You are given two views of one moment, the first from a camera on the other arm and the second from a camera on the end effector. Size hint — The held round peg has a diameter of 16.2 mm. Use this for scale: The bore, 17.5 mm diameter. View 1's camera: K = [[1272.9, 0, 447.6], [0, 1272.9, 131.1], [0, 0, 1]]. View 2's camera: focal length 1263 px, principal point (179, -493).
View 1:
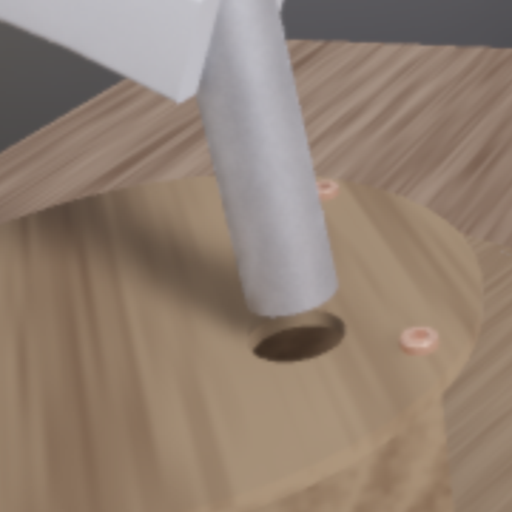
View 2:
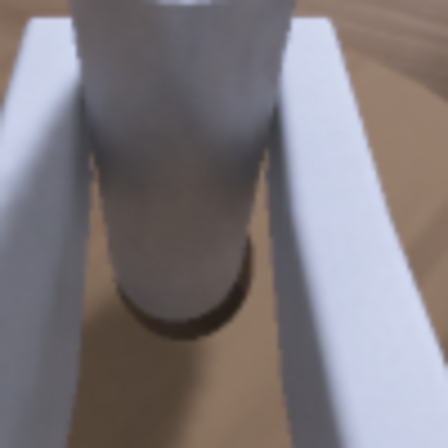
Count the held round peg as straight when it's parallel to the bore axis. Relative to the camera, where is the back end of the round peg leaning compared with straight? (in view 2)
Toward the camera
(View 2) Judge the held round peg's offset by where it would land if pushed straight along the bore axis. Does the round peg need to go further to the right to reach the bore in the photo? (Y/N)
Y
